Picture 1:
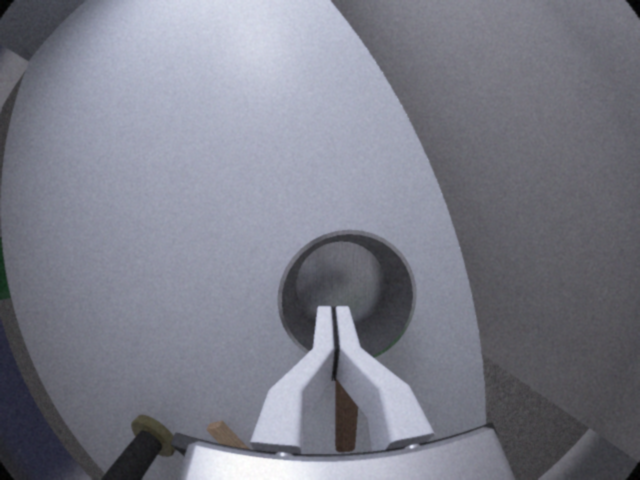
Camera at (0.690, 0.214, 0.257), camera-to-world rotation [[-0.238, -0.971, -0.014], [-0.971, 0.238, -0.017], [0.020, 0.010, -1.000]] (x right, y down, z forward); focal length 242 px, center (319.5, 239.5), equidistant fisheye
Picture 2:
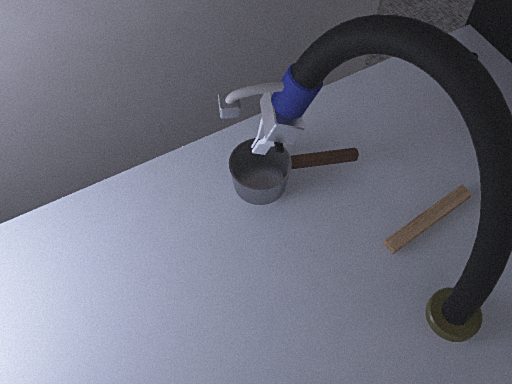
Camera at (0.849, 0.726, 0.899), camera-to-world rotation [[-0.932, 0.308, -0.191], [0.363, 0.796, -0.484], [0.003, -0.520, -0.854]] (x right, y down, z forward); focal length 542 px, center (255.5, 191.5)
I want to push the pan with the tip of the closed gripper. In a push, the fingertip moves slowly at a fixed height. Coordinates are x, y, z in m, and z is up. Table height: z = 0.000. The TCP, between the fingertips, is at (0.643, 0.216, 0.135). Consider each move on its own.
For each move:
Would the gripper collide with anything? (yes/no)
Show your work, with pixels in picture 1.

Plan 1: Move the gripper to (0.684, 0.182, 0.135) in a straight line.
Path of the gripper's tip: (332, 323) to (378, 234)
Height above the table: 0.135 m to 0.135 m
Nothing is in the way.
Answer: no

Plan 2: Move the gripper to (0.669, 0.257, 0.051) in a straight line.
Path of the gripper's tip: (332, 323) to (272, 273)
Height above the table: 0.135 m to 0.051 m
After 0.074 m, a finger hits the pan at (278, 293).
Answer: yes

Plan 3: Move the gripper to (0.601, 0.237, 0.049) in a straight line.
Path of the gripper's tip: (332, 323) to (314, 338)
Height above the table: 0.135 m to 0.049 m
After 0.079 m, a finger hits the pan at (307, 350).
Answer: yes

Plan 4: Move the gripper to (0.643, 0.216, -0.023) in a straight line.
Path of the gripper's tip: (332, 323) to (322, 276)
Height above the table: 0.135 m to -0.023 m
After 0.125 m, a finger hits the pan at (293, 336).
Answer: yes
